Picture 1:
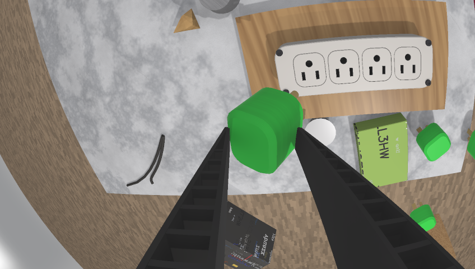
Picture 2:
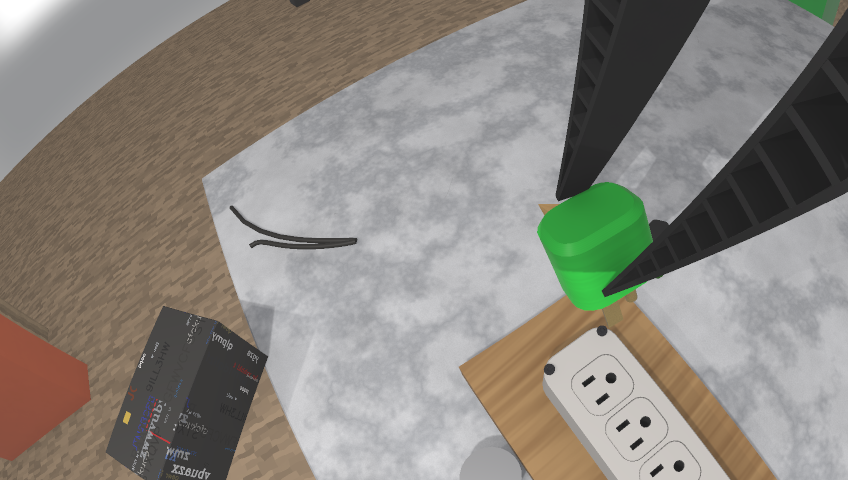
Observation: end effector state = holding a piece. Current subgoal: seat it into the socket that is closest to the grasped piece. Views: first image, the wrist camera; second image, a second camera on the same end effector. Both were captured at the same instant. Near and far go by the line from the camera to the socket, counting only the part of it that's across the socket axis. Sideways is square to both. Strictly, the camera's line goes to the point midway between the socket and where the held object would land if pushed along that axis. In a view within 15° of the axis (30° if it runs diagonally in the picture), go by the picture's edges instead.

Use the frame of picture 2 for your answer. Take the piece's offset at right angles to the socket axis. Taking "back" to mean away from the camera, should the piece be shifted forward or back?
forward
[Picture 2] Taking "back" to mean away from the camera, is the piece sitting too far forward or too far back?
too far back
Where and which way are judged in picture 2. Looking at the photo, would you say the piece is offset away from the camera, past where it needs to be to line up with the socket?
Yes
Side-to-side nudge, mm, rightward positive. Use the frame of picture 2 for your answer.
10 mm
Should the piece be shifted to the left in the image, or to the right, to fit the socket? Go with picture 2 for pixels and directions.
It should be shifted to the right.
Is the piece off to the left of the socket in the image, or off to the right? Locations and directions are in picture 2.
It's off to the left.
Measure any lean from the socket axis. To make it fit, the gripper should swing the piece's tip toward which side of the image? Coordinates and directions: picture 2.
Left
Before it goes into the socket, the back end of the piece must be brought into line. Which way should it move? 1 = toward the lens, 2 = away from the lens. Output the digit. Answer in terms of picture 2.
1
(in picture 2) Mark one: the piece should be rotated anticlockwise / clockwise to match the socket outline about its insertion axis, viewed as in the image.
anticlockwise
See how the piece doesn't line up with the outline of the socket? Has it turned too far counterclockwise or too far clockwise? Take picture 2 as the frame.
clockwise
